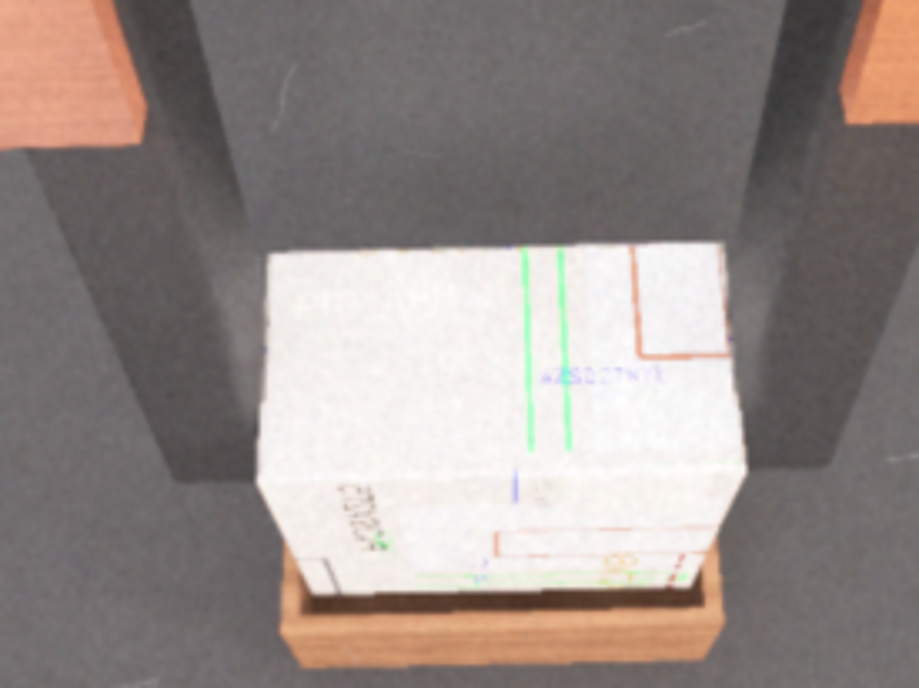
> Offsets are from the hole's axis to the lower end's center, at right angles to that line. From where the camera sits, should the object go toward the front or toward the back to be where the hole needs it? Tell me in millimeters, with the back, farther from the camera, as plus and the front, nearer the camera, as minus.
-1.1 mm

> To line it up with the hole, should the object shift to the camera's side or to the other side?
the camera's side
